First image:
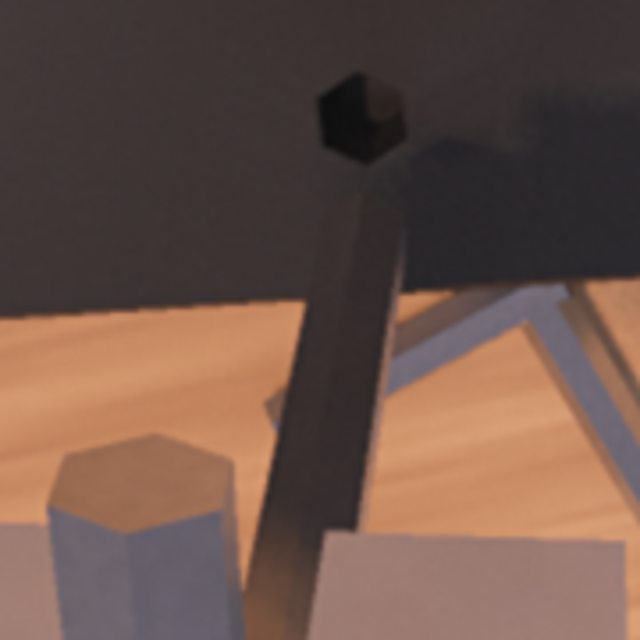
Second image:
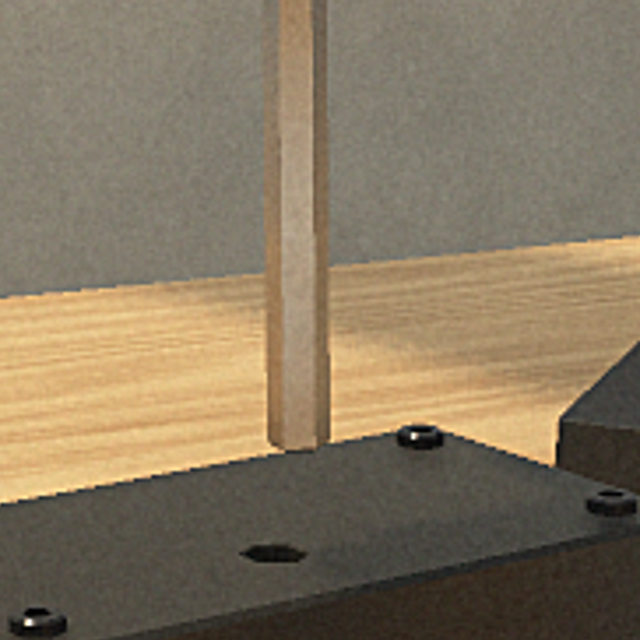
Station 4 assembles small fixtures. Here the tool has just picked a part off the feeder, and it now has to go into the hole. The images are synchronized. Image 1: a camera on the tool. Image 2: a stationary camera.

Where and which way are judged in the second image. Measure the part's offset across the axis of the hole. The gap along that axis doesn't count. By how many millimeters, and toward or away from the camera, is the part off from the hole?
2.0 mm toward the camera.
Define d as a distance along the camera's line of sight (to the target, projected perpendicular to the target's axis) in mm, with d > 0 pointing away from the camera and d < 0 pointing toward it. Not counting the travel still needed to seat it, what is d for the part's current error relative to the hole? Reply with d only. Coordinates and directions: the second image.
-2.0
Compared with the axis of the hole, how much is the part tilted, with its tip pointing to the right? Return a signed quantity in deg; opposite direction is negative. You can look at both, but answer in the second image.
1
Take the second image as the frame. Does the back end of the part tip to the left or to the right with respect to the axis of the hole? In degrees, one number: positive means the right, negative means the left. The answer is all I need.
-1
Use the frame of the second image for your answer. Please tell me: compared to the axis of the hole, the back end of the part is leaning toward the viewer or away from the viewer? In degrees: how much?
toward, 3°
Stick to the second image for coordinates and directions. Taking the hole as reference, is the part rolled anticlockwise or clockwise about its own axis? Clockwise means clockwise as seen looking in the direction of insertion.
clockwise
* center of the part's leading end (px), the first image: x=365, y=231
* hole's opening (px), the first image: x=362, y=121
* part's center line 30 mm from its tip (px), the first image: x=315, y=511
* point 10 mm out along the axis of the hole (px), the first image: x=355, y=186
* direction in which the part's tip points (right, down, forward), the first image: [0.01, -0.61, 0.79]
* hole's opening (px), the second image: x=275, y=553
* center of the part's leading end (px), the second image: x=298, y=444
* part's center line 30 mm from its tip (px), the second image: x=295, y=80
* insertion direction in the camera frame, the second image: [0.00, 0.98, 0.20]
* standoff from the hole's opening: 9.8 mm
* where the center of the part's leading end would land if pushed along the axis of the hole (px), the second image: x=297, y=561
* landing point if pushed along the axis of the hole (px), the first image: x=371, y=165
